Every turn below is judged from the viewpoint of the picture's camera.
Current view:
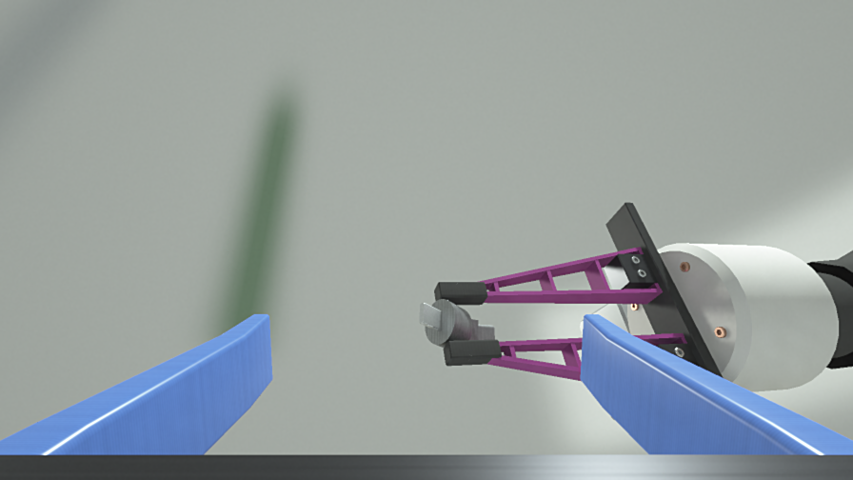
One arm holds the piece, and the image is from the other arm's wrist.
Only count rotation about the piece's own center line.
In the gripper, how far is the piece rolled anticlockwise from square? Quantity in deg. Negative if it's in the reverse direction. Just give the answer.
-11
